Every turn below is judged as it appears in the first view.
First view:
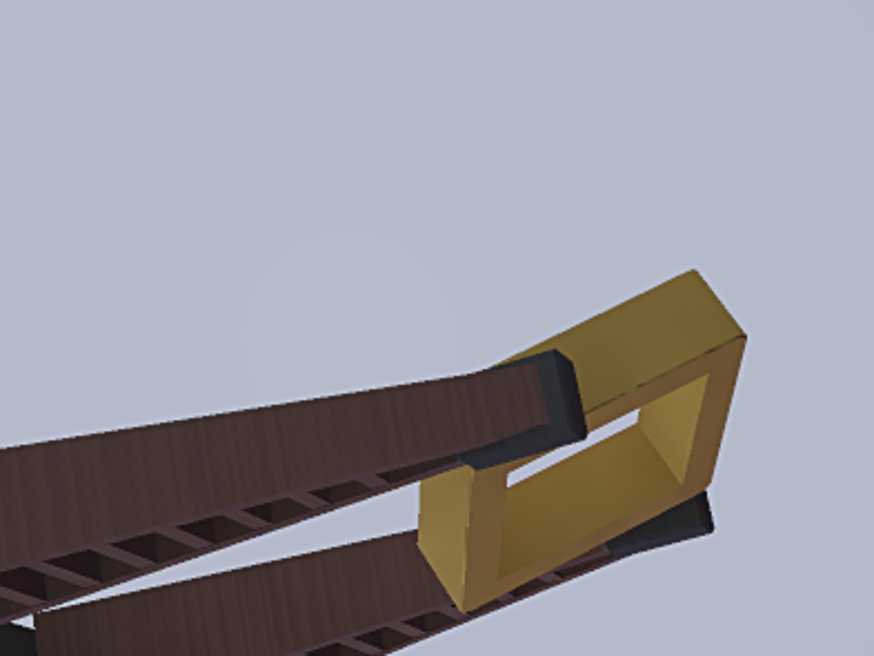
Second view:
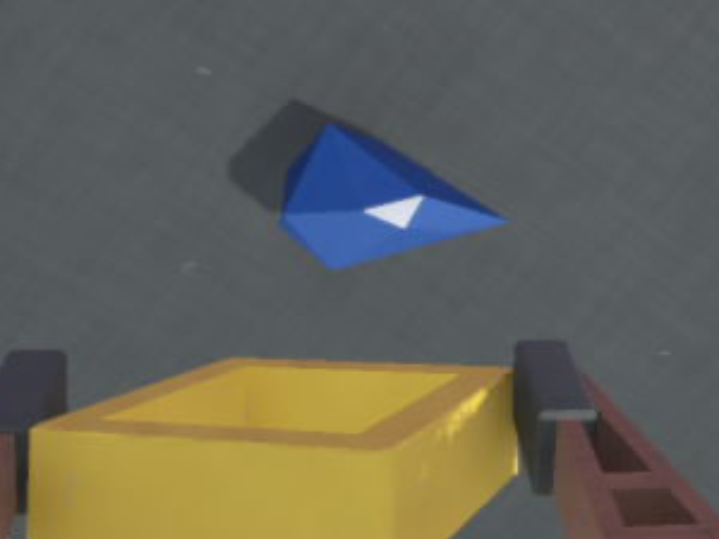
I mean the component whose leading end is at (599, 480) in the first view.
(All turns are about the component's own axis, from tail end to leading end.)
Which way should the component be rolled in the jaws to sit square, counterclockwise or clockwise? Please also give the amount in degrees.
Counterclockwise, 27°
